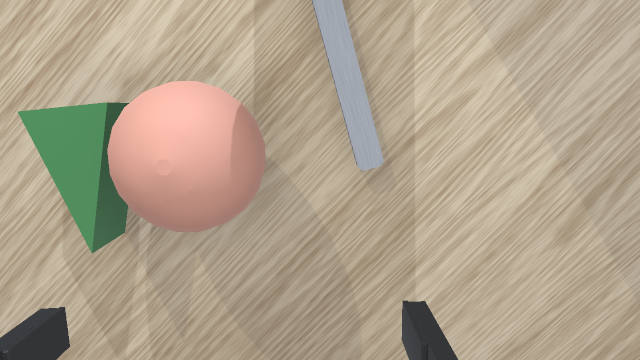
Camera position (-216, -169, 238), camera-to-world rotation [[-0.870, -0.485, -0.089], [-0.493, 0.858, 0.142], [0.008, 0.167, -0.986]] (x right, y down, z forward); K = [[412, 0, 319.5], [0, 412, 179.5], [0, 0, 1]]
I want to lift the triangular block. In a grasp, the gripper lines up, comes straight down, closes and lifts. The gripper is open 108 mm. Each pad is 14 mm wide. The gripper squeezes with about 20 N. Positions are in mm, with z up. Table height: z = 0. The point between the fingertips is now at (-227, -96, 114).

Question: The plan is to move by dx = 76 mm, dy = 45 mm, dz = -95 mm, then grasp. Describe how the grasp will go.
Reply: It's held firmly, and lifts cleanly.

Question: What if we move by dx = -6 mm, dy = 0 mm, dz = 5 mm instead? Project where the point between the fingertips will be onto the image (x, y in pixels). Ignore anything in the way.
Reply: (248, 339)

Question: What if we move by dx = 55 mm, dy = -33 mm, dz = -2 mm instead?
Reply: (127, 151)

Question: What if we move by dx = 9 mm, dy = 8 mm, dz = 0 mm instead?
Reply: (197, 331)

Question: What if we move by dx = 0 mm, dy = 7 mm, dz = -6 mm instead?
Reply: (228, 331)
